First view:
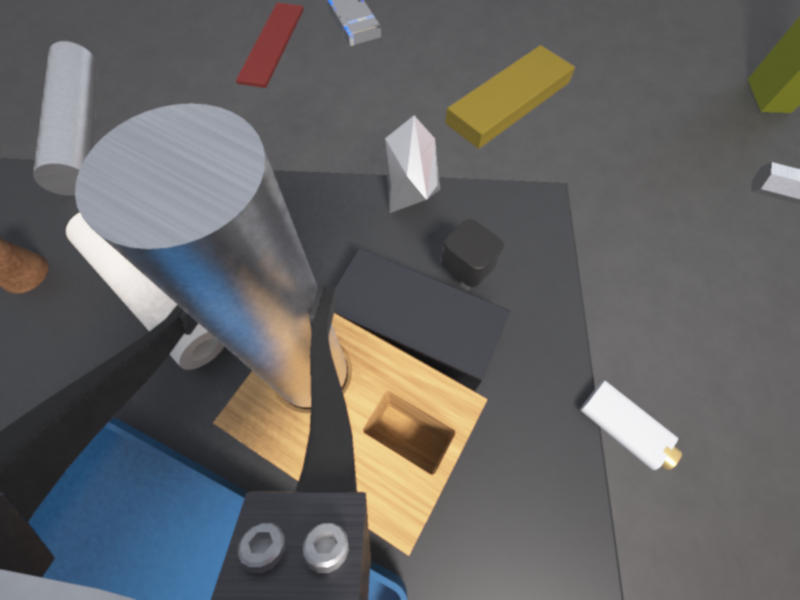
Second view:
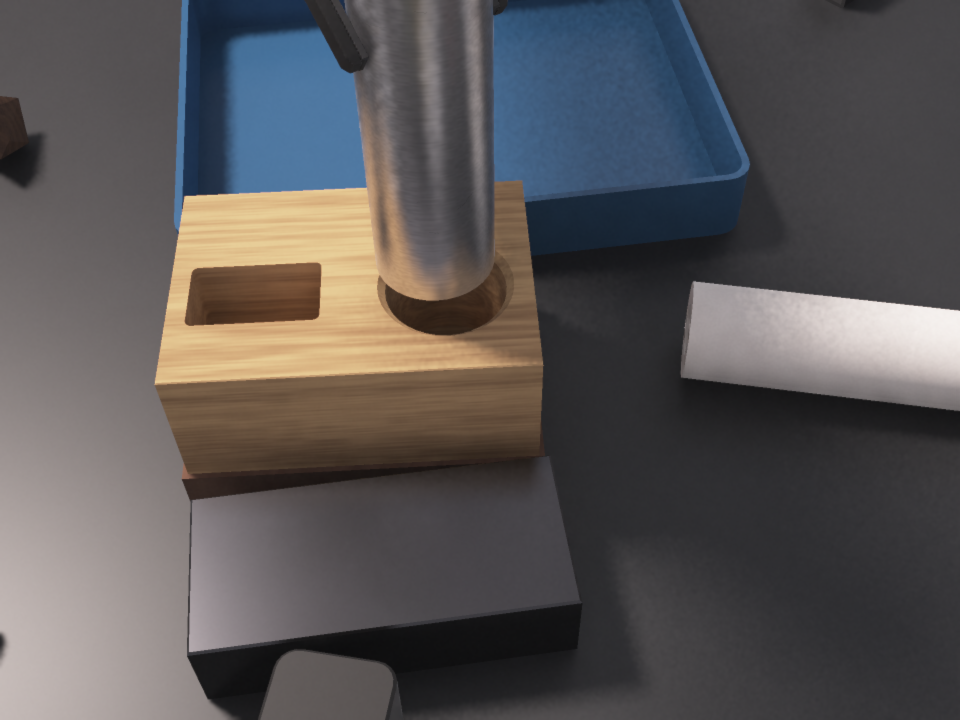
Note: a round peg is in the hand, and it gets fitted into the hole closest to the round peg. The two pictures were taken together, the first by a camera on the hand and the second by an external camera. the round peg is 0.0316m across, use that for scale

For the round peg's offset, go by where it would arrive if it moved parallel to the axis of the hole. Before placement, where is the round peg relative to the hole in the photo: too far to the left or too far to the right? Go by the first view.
It's too far to the right.
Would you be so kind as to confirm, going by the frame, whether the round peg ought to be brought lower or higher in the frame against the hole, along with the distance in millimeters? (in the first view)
Higher, 2.0 mm
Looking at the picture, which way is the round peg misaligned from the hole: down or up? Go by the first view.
Down
